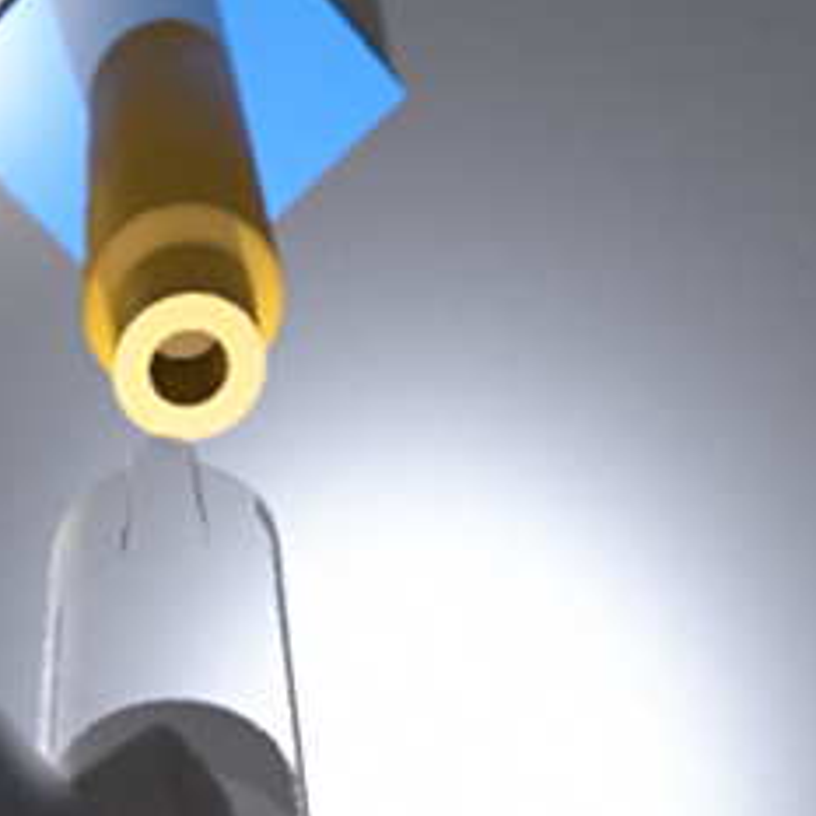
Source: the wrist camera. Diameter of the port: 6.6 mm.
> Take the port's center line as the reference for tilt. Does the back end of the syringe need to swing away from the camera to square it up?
No

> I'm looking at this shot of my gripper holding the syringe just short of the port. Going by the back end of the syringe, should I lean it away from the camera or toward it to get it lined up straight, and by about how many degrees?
Toward the camera, 3°

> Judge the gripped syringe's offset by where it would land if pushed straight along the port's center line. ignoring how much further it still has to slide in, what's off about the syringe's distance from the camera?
it's too close

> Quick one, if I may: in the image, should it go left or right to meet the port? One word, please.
right

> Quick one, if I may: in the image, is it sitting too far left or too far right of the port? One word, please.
left
